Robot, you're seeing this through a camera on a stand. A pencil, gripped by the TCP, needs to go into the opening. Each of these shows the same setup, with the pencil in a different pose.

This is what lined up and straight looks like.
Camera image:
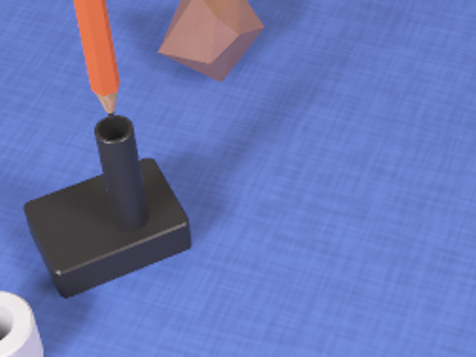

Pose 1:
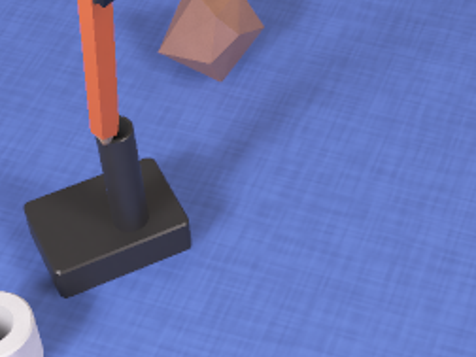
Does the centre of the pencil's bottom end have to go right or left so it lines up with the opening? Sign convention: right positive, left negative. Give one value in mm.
3.9
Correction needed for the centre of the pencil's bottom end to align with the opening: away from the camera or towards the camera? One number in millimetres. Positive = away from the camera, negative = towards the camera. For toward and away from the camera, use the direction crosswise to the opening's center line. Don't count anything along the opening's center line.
8.2
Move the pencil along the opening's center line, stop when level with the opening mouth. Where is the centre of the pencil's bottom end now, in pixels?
(106, 145)
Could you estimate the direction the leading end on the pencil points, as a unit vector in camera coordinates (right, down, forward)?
[-0.19, 0.42, 0.89]
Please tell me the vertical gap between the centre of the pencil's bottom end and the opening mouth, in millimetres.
0.3 mm

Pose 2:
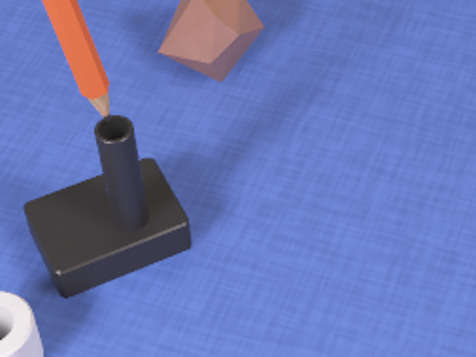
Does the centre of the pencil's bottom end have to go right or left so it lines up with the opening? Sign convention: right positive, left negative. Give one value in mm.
1.3
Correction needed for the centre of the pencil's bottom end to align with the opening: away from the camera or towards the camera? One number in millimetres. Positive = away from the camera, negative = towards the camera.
0.9
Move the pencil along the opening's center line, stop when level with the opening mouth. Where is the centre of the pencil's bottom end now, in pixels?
(110, 130)
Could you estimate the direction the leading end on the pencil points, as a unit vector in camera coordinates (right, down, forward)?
[0.10, 0.69, 0.72]
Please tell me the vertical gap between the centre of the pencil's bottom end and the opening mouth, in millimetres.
5.4 mm
